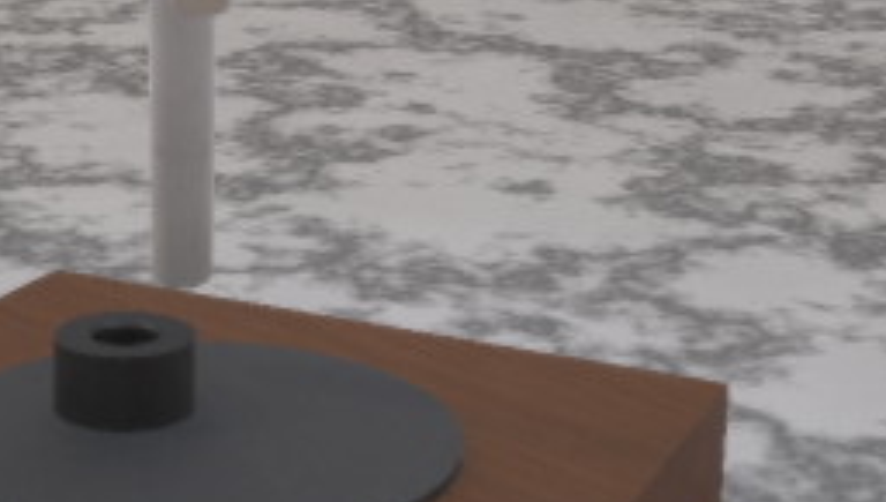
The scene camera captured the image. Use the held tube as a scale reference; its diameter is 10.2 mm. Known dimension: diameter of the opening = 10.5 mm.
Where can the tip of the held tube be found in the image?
(182, 269)
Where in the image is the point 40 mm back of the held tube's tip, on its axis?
(182, 68)
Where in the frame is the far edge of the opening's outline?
(125, 322)
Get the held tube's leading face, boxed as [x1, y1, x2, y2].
[151, 250, 213, 289]
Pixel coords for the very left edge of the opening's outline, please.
(91, 333)
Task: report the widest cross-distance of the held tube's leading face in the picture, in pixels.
62 px
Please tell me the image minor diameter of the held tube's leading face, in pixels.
39 px
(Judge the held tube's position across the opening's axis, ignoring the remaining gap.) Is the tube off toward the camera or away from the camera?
away from the camera
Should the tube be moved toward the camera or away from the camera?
toward the camera
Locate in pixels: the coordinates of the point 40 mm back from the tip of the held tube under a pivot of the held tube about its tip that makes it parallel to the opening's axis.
(183, 30)
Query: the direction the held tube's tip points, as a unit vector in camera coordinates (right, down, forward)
[-0.02, 0.82, 0.58]
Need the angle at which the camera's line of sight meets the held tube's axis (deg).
50 degrees
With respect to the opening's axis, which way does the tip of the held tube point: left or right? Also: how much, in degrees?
right, 1 degree
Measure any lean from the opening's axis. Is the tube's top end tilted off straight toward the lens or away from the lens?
Toward the lens, 23 degrees.
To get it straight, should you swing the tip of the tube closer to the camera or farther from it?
closer
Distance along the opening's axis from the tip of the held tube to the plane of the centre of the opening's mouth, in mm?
4.8 mm
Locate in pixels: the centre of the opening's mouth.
(125, 333)
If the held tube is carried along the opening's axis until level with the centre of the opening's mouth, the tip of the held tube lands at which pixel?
(182, 297)
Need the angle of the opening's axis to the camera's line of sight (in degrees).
71 degrees
